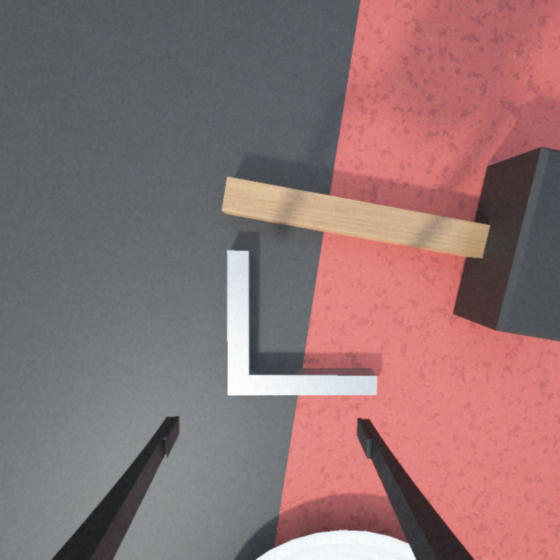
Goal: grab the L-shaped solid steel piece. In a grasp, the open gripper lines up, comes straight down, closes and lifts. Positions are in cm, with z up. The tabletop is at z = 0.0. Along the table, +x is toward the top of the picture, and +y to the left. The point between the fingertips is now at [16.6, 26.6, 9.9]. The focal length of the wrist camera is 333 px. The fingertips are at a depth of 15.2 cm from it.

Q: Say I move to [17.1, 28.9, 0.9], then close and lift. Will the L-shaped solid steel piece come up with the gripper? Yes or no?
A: Yes
